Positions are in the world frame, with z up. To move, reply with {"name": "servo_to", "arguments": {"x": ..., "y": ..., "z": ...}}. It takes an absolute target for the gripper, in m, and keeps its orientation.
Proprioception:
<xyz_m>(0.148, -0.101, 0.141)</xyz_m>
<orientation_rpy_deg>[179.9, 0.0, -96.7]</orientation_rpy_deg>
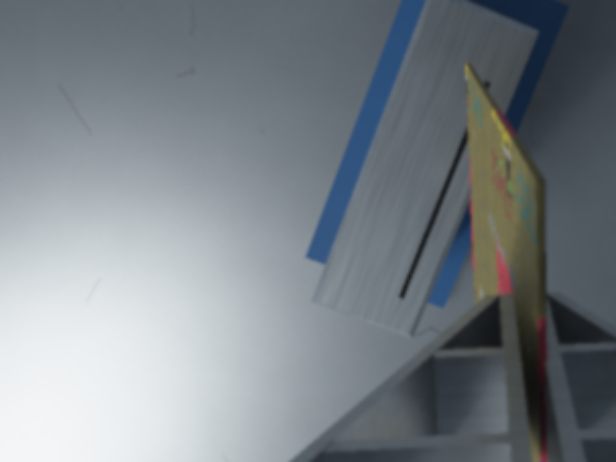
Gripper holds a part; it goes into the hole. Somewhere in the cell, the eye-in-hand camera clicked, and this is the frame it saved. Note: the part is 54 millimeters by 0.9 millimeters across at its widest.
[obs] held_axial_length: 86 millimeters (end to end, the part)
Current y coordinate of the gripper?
-0.101
